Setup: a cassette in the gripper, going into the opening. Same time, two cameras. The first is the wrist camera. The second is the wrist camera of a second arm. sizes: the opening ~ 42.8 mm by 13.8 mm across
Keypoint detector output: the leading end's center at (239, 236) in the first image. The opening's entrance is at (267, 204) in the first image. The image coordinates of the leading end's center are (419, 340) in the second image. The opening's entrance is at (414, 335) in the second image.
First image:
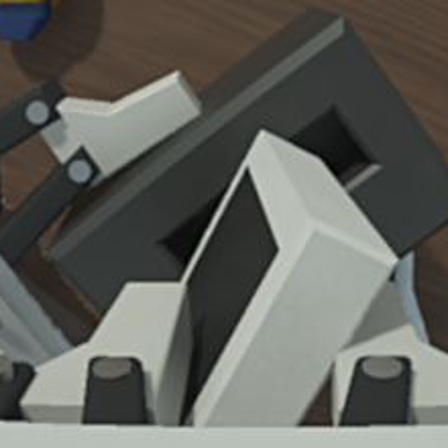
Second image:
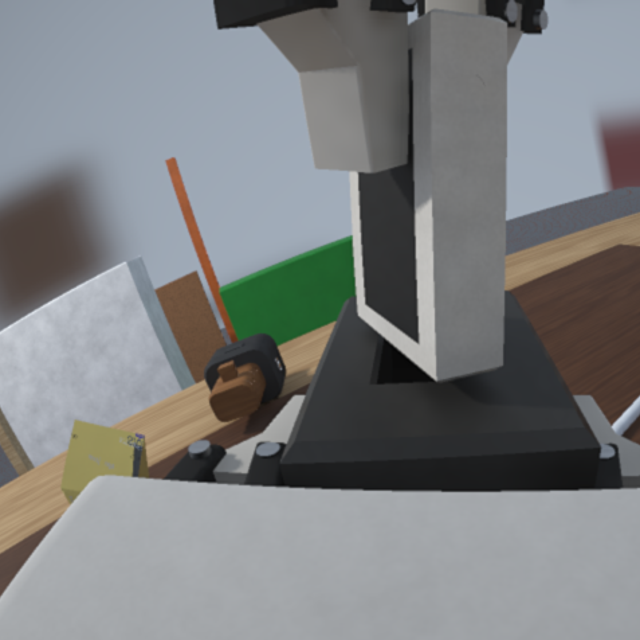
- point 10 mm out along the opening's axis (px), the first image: (271, 221)
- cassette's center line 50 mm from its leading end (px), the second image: (413, 81)
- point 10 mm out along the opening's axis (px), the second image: (412, 291)
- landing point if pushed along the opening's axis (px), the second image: (419, 349)
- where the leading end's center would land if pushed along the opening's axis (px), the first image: (238, 233)
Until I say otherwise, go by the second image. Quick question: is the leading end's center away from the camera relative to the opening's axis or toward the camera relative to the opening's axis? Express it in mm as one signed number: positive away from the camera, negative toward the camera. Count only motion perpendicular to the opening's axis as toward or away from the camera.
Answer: -8
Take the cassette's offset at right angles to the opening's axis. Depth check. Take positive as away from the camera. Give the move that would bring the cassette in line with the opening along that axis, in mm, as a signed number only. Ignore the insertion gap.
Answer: +8
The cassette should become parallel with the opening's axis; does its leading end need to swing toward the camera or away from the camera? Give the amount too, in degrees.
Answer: away, 2.1 deg
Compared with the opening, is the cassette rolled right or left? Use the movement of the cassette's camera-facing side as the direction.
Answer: right
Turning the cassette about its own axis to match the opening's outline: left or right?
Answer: left
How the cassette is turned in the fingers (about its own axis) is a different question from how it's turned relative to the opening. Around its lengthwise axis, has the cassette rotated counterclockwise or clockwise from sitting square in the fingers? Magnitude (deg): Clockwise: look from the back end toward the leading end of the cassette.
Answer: clockwise, 29.5 deg
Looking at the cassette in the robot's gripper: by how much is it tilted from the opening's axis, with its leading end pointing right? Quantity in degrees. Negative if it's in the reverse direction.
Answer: -0.2
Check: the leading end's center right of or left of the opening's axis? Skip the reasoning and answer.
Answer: right
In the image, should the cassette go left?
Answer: Yes
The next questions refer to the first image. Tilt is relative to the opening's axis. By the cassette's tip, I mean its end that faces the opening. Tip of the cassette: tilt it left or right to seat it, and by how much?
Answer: Right by 2.0°
